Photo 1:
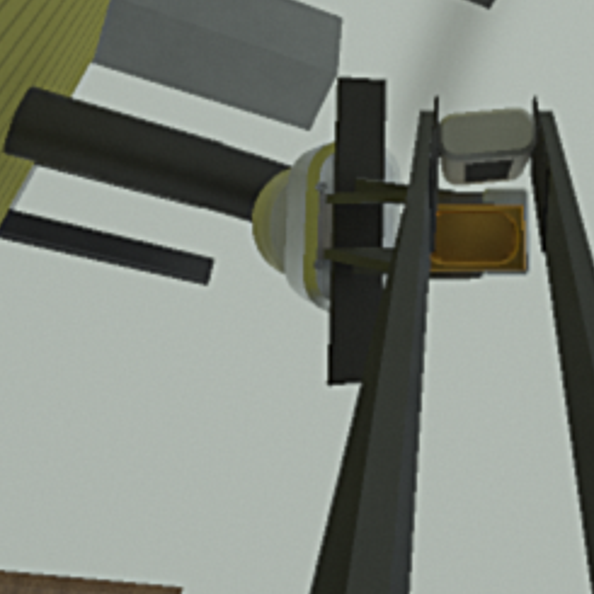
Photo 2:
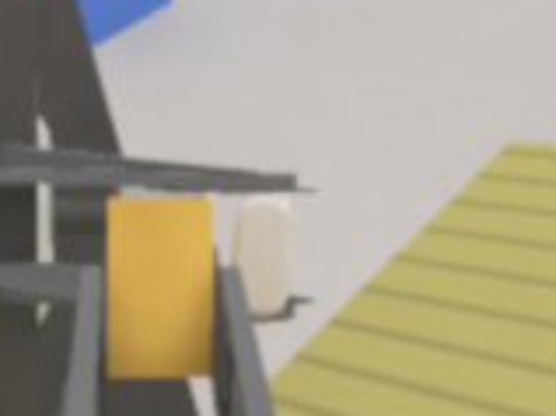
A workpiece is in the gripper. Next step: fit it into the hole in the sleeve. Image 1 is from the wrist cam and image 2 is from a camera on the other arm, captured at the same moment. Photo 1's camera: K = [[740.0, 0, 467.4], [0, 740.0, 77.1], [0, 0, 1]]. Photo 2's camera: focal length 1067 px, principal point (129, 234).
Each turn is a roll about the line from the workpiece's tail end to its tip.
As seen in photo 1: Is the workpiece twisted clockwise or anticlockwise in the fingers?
anticlockwise
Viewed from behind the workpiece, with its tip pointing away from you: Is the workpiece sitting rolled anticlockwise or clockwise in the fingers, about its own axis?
anticlockwise
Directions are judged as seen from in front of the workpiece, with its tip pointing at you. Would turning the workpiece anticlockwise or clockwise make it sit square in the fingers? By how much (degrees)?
6 degrees anticlockwise
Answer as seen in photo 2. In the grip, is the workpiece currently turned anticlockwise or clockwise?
clockwise
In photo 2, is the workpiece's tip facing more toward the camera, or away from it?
toward
